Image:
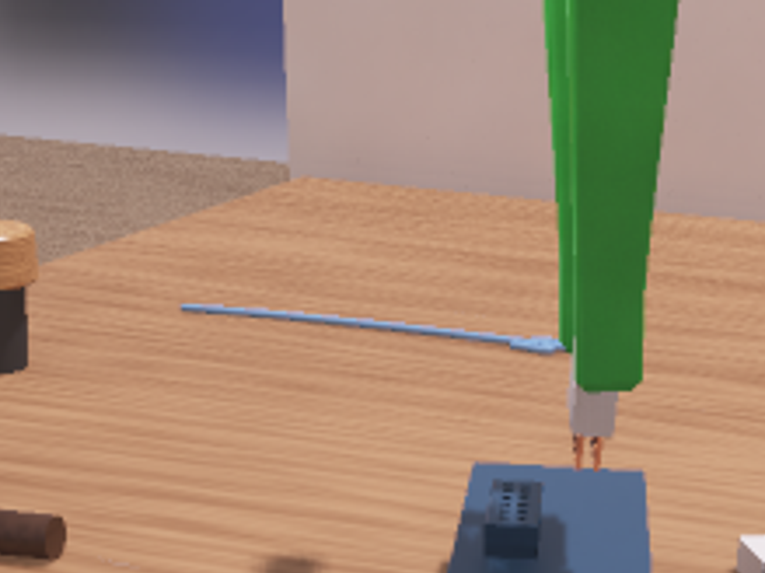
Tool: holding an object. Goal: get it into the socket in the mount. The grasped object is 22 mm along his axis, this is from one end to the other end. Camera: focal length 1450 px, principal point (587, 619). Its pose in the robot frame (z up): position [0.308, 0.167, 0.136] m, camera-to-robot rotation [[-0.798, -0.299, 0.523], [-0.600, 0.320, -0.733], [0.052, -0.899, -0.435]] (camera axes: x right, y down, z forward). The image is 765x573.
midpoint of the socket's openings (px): (514, 500)
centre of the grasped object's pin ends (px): (585, 453)
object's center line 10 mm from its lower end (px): (590, 404)
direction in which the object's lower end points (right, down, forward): [-0.11, 0.89, 0.44]
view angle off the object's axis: 71°
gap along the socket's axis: 10.6 mm
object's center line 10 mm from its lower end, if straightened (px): (588, 404)
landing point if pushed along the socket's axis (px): (582, 504)
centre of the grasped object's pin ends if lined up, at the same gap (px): (516, 450)

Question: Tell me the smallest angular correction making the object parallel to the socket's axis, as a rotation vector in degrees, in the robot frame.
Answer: [-2, 3, 0]

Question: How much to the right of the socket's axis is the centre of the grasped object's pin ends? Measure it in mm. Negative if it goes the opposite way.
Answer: +13.5

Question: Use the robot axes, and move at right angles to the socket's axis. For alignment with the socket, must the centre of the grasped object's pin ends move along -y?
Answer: no

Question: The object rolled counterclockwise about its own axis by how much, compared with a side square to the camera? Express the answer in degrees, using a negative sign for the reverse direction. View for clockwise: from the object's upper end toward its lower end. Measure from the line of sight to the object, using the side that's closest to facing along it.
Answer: +4

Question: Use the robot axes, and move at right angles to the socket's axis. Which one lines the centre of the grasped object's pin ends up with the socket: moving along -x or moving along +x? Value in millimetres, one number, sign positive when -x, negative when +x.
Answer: -10.8

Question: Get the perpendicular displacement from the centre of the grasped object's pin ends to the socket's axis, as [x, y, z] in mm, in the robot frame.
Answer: [10.8, 8.1, 0.0]

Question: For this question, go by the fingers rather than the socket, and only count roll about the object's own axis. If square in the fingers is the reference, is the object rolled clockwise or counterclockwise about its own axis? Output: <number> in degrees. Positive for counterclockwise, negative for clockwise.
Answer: -5

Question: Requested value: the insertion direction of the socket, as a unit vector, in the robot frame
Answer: [0.00, 0.00, -1.00]
